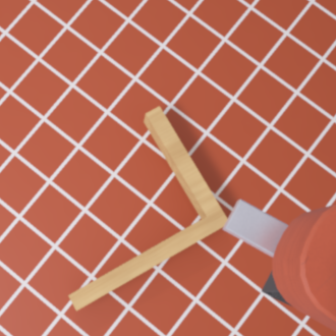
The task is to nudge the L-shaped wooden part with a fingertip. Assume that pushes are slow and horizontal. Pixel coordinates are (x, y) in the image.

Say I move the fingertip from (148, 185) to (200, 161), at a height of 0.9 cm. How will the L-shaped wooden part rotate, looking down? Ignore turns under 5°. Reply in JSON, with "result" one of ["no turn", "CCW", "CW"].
{"result": "CW"}
